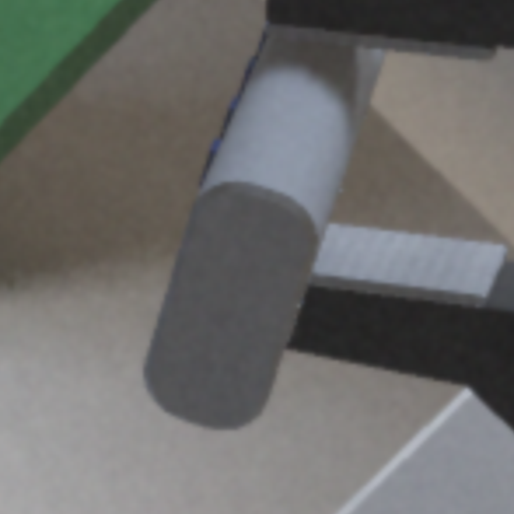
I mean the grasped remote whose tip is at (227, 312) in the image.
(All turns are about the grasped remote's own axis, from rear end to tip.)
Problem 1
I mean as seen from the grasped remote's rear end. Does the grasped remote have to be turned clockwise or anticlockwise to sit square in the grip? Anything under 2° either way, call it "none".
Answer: Clockwise
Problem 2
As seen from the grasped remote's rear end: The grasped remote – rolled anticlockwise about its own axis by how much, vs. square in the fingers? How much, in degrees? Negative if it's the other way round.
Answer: 16
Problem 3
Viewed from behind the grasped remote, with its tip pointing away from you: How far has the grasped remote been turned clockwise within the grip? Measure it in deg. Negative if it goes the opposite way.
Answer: -16
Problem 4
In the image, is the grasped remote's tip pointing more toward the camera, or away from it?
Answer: Toward
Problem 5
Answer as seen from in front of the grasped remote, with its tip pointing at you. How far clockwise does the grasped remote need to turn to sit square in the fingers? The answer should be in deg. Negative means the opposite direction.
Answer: -16
